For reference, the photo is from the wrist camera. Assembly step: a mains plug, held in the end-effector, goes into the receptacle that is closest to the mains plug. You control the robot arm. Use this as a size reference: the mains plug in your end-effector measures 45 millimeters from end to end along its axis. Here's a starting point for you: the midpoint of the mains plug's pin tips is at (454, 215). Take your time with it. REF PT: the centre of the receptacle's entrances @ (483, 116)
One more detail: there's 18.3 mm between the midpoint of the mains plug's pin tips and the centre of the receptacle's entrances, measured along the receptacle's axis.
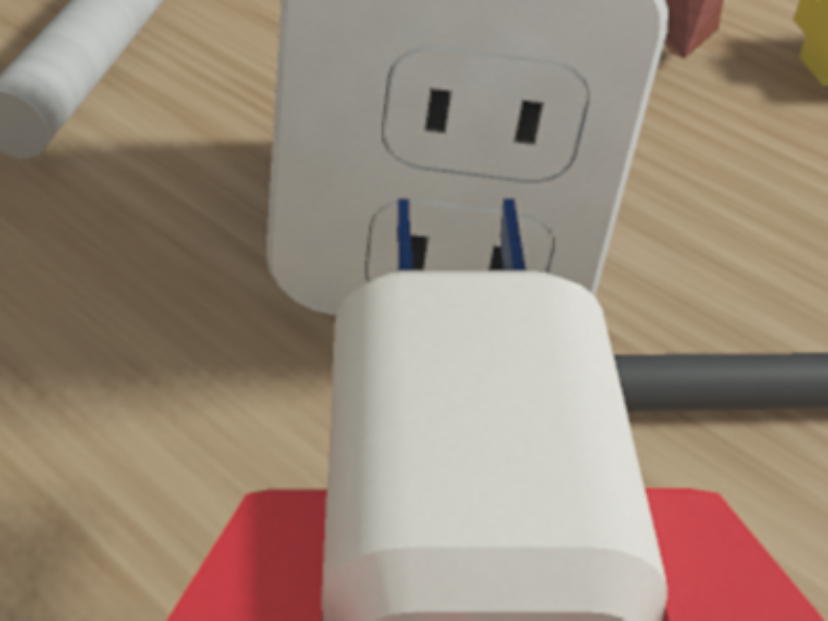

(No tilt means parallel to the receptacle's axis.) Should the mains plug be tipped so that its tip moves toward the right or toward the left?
Its tip should move toward the right.
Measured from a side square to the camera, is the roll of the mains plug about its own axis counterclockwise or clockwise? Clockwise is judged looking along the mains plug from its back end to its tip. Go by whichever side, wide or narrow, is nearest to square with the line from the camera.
Clockwise
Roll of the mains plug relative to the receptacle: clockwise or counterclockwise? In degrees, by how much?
5° counterclockwise
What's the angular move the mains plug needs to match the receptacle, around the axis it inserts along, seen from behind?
5 degrees clockwise
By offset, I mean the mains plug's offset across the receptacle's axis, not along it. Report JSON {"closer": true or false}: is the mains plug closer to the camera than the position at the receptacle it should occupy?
{"closer": true}
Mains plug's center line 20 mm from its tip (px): (468, 371)
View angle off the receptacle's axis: 42°
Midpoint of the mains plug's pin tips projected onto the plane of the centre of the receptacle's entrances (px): (456, 110)
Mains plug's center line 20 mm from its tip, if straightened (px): (453, 370)
